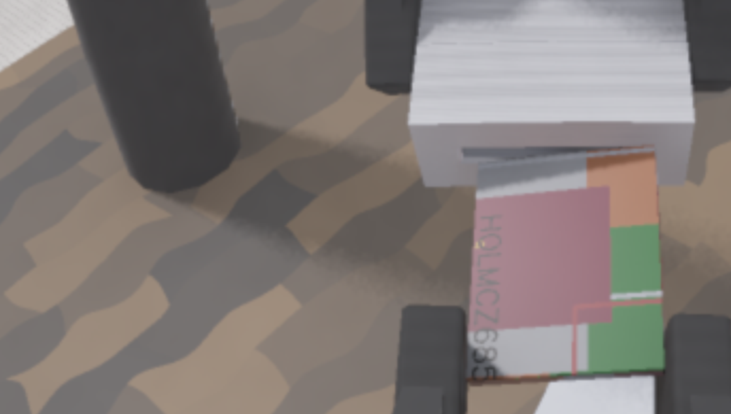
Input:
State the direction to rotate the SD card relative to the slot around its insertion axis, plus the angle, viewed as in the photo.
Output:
clockwise, 9.8°

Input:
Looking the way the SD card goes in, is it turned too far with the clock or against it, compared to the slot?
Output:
Against it

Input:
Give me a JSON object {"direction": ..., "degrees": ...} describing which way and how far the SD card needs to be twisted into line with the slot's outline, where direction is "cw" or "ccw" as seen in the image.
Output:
{"direction": "cw", "degrees": 9.8}

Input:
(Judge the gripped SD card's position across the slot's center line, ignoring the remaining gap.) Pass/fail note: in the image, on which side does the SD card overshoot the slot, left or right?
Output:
Right

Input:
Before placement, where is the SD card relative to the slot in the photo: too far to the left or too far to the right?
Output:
It's too far to the right.

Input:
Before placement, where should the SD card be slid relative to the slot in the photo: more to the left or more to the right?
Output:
It should be slid more to the left.

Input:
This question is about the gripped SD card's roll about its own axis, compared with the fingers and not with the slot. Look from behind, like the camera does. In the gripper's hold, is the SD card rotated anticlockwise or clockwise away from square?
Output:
It's rotated anticlockwise by 13.9 degrees.

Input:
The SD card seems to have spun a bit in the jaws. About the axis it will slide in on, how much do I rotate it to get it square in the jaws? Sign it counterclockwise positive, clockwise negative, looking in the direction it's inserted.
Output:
-13.9°
